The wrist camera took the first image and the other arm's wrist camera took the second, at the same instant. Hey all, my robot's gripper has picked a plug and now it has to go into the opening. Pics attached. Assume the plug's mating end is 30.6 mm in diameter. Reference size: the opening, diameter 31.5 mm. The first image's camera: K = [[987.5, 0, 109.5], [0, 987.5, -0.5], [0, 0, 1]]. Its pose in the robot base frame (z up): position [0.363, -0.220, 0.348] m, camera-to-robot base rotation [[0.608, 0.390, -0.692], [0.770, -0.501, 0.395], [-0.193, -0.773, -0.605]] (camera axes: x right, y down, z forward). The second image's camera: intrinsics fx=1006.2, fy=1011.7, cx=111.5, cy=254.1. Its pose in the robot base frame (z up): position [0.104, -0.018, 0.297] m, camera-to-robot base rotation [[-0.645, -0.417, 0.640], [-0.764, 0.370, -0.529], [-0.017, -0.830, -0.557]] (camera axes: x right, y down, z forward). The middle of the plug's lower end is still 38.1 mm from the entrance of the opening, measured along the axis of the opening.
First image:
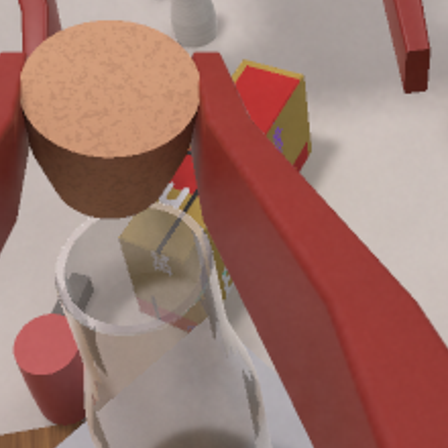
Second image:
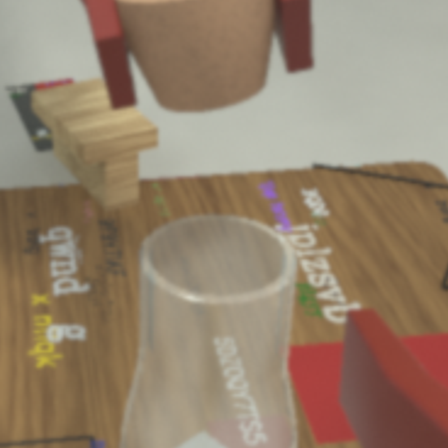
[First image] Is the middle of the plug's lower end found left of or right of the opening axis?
Right
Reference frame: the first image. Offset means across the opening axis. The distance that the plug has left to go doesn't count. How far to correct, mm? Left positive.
1 mm
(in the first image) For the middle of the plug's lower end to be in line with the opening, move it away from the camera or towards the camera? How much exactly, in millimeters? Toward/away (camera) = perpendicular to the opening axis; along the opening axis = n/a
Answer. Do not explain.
6 mm away
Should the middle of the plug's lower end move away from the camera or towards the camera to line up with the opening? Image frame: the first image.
Away
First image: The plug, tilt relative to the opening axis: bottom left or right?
Left
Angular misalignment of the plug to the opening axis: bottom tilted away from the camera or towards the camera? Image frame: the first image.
Away
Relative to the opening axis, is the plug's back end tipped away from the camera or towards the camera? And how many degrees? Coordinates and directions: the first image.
8 degrees towards
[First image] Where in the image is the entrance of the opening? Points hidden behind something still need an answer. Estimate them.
(132, 263)
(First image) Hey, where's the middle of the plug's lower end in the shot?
(109, 168)
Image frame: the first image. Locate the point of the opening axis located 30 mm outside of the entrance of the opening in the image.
(106, 174)
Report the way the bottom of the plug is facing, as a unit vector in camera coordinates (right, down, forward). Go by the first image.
[0.00, 0.72, 0.69]
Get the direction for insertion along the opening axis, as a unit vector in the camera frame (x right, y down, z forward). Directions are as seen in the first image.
[0.19, 0.77, 0.60]
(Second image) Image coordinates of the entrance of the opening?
(217, 255)
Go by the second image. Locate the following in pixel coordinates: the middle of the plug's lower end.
(211, 90)
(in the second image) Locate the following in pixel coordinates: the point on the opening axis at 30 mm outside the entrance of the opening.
(223, 137)
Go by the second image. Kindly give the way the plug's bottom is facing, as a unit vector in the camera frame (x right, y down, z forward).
[0.21, 0.86, 0.47]
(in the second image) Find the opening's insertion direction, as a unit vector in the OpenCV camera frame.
[0.02, 0.83, 0.56]
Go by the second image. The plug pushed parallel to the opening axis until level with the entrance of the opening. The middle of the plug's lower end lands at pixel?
(205, 241)
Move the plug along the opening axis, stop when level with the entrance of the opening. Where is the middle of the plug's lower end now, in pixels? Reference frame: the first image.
(143, 284)
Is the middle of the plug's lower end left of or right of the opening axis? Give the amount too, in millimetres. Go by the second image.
3 mm left
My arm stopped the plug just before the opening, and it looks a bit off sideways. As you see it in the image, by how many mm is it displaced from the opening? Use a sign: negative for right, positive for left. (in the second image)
+3 mm
